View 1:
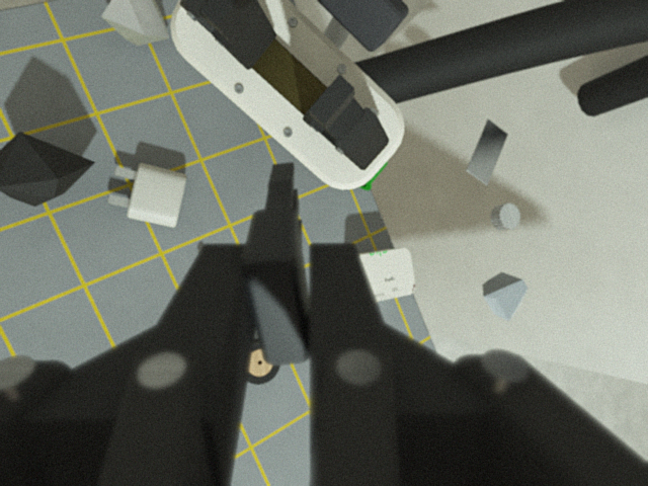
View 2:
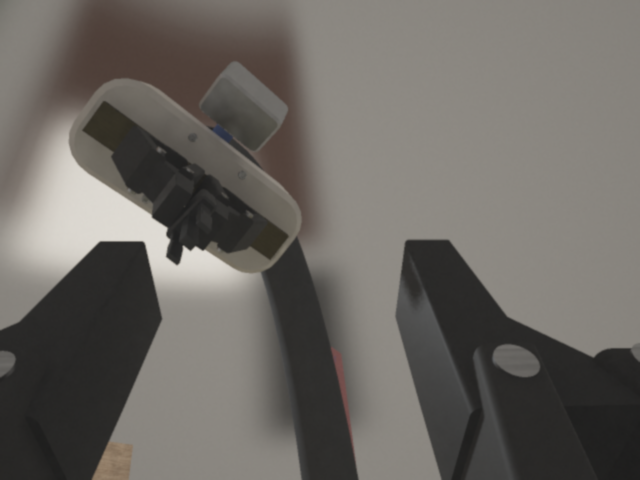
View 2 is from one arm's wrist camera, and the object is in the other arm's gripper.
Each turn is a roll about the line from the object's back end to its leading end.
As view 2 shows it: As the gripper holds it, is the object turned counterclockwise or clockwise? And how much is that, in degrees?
clockwise, 6°
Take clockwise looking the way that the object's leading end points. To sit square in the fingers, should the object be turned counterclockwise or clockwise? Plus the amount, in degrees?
clockwise, 6°
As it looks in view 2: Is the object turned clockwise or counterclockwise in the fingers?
clockwise
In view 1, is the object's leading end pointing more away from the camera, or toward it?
away
